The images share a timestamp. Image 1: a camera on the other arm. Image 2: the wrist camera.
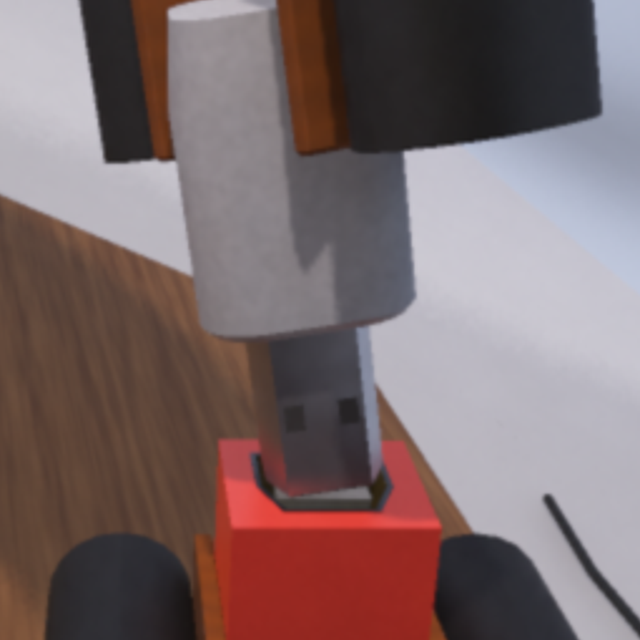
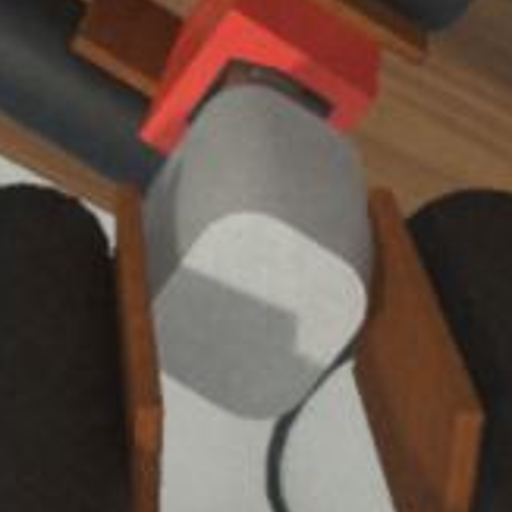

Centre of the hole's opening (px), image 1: (323, 481)
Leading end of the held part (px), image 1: (323, 470)
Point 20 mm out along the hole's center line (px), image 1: (342, 198)
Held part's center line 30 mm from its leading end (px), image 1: (271, 26)
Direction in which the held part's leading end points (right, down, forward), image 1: [0.16, 0.92, 0.35]
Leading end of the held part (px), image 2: (253, 124)
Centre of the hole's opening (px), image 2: (254, 119)
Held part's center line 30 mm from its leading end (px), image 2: (252, 305)
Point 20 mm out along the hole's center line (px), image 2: (217, 257)
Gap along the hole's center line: 1 mm
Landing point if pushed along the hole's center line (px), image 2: (255, 118)
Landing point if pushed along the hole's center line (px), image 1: (322, 480)
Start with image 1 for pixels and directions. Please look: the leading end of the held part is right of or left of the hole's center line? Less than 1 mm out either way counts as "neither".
neither
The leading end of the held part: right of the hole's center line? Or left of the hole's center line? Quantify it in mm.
0 mm
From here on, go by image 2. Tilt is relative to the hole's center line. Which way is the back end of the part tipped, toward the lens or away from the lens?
Toward the lens
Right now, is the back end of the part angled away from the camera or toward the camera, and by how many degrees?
Toward the camera, 8 degrees
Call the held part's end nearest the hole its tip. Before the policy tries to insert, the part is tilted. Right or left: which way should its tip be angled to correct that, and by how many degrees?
Right, 5 degrees
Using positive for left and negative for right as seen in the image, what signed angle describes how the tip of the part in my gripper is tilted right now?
5°
